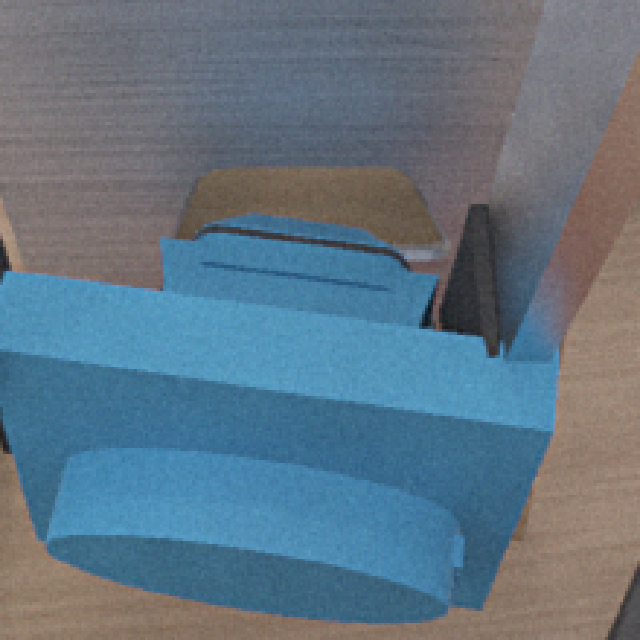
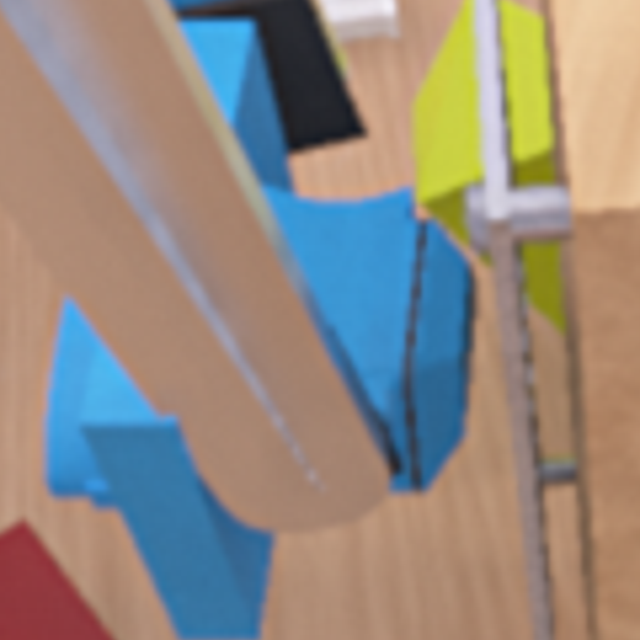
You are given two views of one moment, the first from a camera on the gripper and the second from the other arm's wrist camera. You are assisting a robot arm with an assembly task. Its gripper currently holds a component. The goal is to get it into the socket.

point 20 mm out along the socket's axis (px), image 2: (342, 345)
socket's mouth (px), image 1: (306, 215)
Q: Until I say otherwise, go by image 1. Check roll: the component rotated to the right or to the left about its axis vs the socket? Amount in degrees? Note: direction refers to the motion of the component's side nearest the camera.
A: right, 5°
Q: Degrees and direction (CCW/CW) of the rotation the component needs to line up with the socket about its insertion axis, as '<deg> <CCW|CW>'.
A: 5 CCW
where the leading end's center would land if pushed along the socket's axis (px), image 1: (306, 216)
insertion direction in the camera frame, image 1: [0.07, -0.84, 0.53]
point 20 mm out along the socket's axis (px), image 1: (301, 346)
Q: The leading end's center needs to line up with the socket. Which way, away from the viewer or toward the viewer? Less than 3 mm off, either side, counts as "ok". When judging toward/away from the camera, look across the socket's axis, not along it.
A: ok
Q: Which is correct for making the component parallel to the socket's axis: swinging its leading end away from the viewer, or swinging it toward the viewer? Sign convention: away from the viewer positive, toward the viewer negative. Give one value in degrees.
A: 0
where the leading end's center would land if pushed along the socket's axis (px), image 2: (509, 331)
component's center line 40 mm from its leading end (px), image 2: (135, 334)
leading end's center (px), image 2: (468, 335)
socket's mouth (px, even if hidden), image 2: (509, 331)
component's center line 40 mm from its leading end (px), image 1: (253, 533)
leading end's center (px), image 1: (305, 247)
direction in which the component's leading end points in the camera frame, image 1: [0.18, -0.84, 0.51]
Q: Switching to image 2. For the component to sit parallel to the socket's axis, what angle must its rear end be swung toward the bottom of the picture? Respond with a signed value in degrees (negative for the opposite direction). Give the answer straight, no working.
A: 5
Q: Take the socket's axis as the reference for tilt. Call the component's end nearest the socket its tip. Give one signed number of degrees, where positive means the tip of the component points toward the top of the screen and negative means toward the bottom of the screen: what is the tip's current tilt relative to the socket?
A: -5
